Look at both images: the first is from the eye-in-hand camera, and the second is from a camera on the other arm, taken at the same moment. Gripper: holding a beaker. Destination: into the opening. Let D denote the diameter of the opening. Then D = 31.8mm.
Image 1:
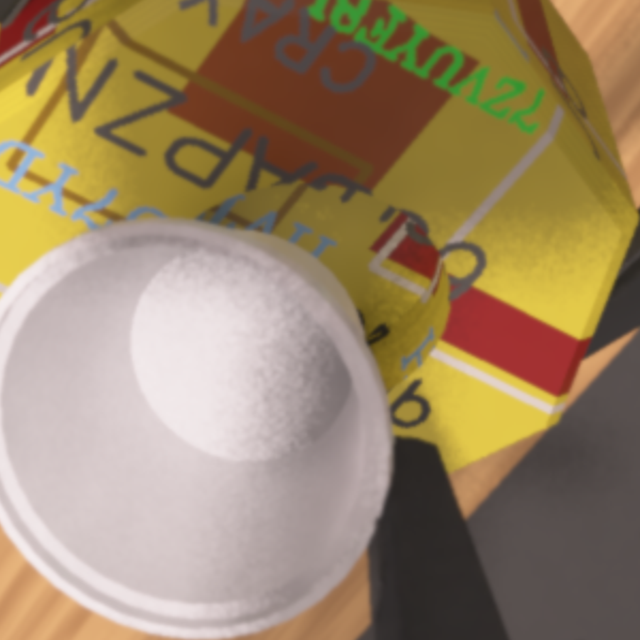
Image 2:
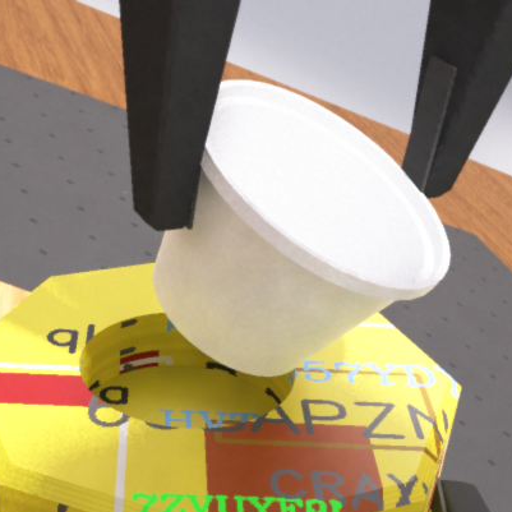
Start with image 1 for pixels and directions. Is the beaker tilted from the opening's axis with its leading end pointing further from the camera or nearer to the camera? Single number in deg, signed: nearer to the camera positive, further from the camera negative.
-23.4

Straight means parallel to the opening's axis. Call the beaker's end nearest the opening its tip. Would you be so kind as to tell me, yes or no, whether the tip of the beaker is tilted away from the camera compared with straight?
Yes

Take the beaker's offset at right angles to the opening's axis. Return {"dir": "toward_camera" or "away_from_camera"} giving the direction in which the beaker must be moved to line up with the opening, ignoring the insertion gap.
{"dir": "away_from_camera"}

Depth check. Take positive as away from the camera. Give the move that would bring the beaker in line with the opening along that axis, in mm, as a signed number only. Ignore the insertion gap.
+1.5

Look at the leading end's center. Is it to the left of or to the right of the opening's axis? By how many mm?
left, 5.9 mm

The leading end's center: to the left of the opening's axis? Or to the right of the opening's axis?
left

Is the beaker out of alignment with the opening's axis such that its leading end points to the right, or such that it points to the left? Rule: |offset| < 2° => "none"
right

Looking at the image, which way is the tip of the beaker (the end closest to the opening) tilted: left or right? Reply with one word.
right

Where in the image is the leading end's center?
(243, 350)

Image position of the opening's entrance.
(298, 305)

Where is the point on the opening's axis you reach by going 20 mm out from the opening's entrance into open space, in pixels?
(305, 437)

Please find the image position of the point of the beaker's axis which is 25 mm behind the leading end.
(170, 436)

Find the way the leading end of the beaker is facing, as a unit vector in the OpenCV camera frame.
[0.31, -0.27, 0.91]

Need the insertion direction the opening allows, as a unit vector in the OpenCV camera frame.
[0.04, -0.63, 0.78]

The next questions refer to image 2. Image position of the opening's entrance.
(187, 365)

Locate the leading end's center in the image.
(230, 308)

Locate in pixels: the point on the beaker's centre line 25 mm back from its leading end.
(327, 179)

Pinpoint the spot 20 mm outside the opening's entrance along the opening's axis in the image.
(196, 241)

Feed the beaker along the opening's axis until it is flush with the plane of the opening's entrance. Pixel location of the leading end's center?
(225, 359)

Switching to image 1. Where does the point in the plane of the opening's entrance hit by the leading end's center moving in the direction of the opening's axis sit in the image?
(242, 296)

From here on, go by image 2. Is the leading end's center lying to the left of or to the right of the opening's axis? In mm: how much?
right, 5.5 mm

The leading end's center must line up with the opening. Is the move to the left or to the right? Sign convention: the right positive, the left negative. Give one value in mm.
-5.5
